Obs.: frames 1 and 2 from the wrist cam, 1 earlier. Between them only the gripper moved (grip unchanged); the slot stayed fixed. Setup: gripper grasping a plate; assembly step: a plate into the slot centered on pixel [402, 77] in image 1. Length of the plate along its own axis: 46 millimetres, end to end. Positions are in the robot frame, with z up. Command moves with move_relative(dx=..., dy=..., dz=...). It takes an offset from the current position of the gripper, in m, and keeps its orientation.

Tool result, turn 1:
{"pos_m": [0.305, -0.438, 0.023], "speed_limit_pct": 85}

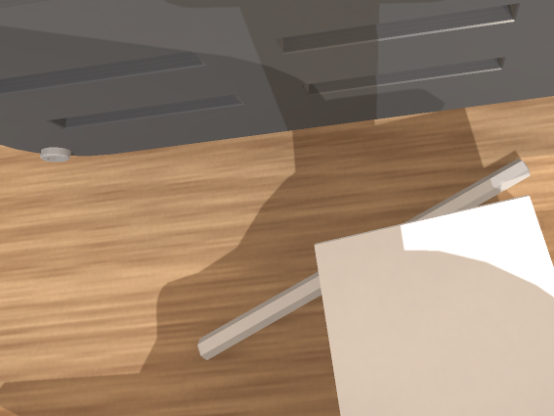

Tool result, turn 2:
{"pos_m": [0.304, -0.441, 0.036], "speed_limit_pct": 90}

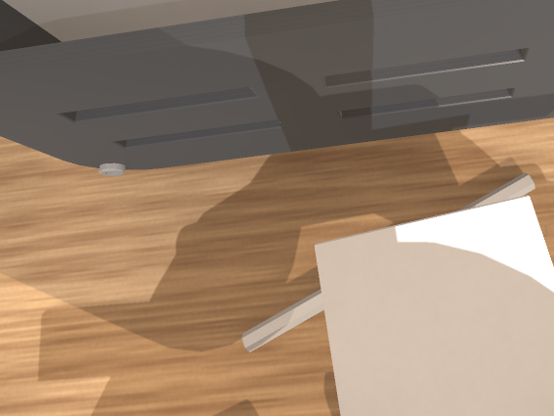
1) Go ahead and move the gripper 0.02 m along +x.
move_relative(dx=0.020, dy=0.000, dz=0.000)
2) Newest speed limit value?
90%
